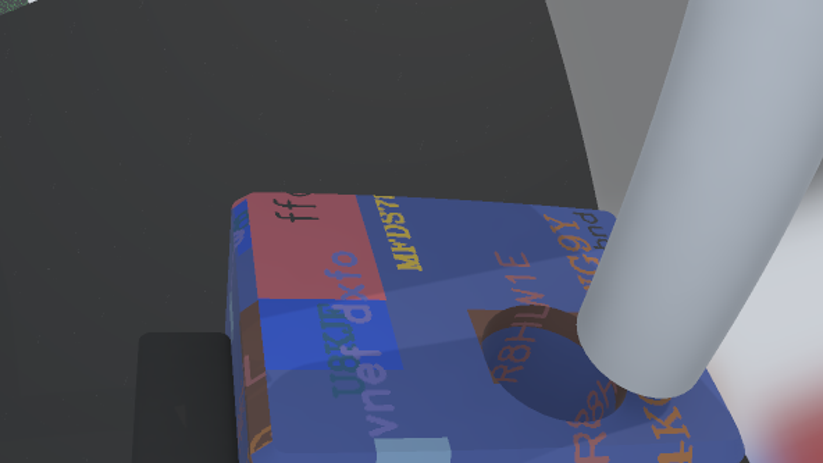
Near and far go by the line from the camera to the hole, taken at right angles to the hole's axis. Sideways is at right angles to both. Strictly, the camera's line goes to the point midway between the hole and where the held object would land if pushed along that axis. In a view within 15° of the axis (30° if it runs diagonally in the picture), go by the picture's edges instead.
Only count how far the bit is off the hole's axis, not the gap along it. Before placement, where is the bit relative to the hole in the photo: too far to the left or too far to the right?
It's too far to the right.
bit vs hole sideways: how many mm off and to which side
6 mm, right
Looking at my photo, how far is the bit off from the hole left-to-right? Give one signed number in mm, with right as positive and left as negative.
+6 mm
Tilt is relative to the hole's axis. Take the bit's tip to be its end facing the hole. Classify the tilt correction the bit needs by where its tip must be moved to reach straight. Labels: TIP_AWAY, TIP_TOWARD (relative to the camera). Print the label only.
TIP_TOWARD
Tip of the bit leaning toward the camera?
No
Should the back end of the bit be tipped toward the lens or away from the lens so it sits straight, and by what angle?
Away from the lens, 5°
